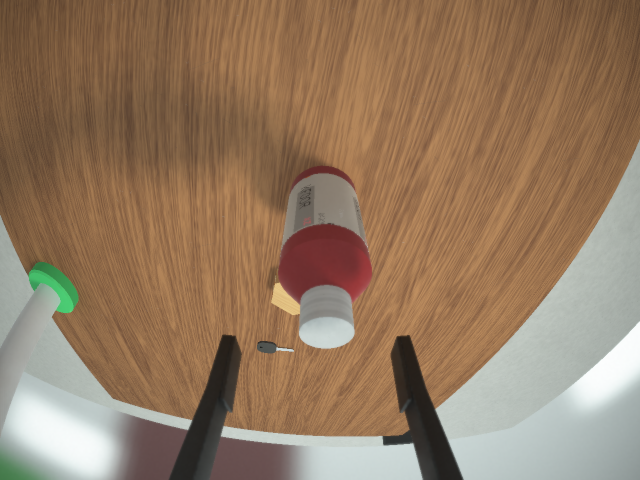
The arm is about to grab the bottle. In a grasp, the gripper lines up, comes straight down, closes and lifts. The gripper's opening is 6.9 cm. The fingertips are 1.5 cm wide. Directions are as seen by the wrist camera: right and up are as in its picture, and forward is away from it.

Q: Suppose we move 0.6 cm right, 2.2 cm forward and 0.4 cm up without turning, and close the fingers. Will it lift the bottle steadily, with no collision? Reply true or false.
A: true

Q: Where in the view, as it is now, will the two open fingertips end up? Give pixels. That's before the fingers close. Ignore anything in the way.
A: [259, 324] and [394, 323]

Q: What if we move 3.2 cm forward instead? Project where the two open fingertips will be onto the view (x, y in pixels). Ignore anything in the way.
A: [253, 325] and [379, 326]

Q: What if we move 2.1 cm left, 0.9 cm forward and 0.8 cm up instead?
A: [201, 319] and [344, 323]

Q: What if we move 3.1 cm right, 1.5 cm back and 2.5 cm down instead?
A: [306, 412] and [461, 400]

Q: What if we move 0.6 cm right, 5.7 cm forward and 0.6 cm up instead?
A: [271, 305] and [382, 305]

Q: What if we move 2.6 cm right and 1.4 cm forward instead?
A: [299, 337] and [436, 333]

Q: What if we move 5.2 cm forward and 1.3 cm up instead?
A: [259, 296] and [374, 296]

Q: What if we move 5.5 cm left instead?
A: [135, 333] and [269, 345]
